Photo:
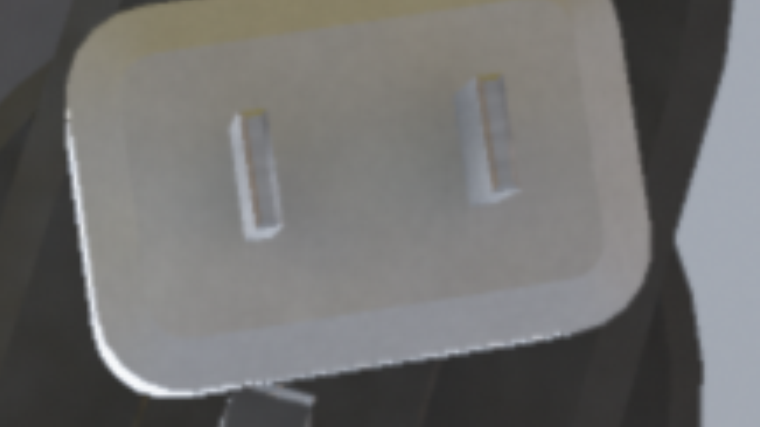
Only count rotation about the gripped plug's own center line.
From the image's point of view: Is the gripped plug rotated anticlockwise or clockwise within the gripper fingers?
anticlockwise

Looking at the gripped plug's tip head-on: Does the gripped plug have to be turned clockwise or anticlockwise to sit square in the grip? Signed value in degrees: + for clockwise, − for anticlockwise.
25.9

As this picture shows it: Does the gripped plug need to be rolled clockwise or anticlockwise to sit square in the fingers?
clockwise
